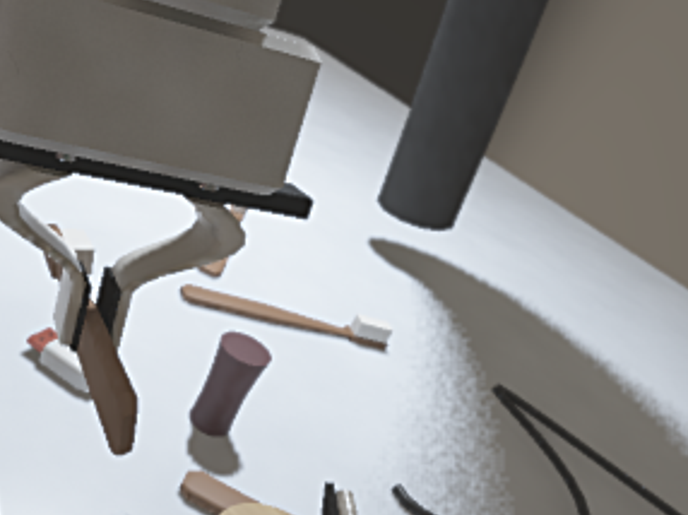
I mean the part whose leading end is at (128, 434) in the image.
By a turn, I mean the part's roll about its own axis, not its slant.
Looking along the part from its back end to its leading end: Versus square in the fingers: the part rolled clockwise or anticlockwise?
clockwise

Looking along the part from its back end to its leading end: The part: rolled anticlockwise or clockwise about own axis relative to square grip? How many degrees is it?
clockwise, 6.7 degrees

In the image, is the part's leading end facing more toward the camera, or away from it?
toward

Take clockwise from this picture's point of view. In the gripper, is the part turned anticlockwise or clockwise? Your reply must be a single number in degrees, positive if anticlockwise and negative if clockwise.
6.7
